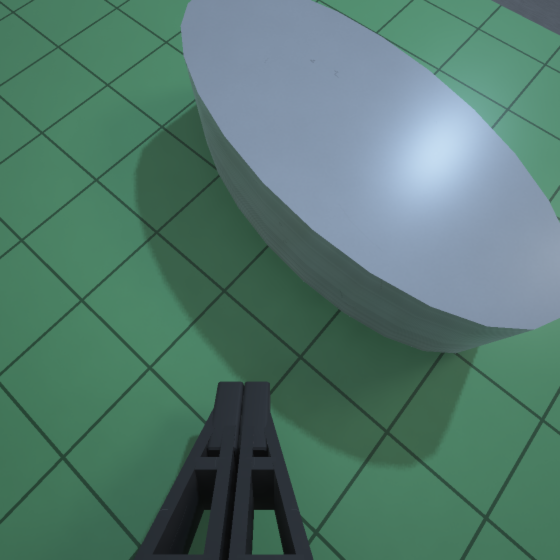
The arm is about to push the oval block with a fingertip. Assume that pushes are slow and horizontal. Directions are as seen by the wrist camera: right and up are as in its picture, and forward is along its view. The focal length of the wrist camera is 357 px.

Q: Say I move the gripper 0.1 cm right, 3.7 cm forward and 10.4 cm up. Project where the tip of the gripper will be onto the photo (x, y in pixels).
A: (257, 120)

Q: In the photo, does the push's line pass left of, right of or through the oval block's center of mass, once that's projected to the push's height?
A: Left of it

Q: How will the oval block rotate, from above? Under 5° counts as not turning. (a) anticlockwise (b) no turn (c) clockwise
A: c
